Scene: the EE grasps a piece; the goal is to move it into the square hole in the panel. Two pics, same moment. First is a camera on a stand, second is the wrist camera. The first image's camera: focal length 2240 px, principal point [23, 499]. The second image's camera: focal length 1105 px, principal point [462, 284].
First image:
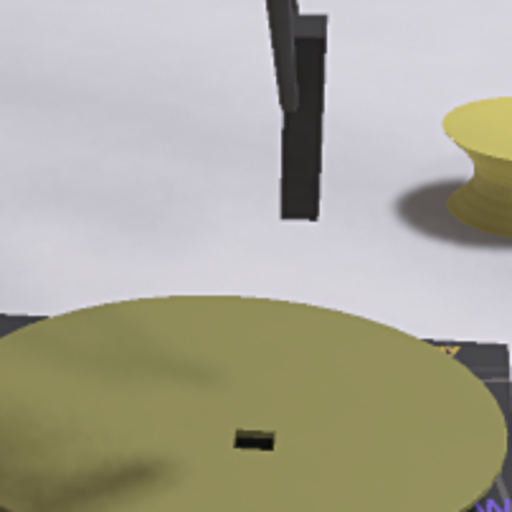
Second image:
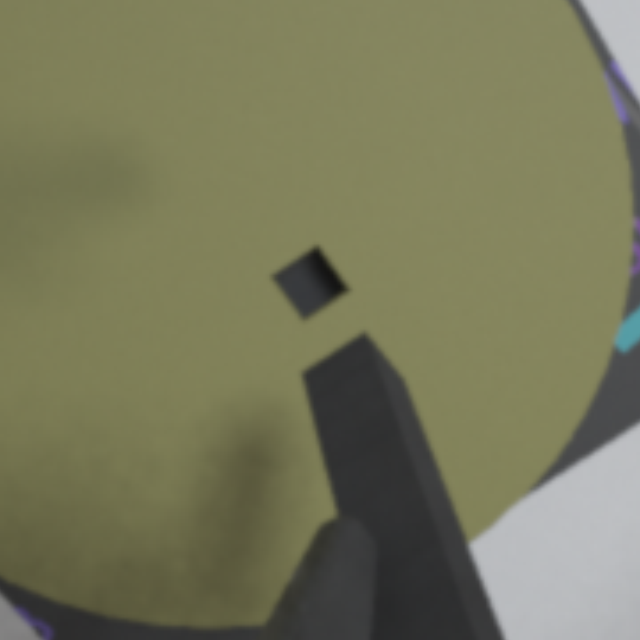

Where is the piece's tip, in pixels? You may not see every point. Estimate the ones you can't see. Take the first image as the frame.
[300, 209]

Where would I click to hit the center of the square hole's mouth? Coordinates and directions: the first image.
[254, 440]

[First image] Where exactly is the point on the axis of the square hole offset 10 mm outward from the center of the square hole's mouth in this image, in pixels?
[256, 405]

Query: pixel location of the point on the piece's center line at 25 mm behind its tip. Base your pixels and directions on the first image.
[302, 125]

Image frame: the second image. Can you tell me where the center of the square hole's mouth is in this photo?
[310, 283]

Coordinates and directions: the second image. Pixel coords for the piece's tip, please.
[353, 374]

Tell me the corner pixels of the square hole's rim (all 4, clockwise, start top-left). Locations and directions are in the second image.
[269, 276], [318, 244], [351, 290], [303, 322]

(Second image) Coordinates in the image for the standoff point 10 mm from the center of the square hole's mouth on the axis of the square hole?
[310, 299]

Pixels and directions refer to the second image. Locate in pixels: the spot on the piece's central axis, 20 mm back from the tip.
[387, 480]

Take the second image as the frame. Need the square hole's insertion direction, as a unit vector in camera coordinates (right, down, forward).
[-0.12, -0.27, 0.95]

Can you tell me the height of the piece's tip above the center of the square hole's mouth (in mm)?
62.5

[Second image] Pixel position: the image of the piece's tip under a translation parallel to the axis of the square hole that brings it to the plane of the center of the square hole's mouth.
[342, 250]

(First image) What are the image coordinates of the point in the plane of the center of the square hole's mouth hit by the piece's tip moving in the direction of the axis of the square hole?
[286, 438]

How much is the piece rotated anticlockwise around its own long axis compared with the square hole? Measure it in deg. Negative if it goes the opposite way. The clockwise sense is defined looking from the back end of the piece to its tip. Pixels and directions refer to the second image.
0

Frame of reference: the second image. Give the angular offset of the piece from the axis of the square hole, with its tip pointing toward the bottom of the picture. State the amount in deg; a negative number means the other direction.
-15

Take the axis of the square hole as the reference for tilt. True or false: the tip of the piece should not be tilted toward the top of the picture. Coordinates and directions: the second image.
True

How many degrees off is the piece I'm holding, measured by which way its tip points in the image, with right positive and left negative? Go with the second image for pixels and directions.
-8°

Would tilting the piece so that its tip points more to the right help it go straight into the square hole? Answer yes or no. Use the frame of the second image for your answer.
yes

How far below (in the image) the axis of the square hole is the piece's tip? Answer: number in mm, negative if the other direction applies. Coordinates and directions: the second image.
-5.9

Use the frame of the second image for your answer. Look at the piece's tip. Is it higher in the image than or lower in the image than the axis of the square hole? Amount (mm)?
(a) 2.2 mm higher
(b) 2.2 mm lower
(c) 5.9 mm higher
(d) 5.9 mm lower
c

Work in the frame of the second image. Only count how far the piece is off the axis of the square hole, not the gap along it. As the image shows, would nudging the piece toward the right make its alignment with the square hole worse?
Yes

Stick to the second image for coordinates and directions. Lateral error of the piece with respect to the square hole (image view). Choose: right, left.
Right
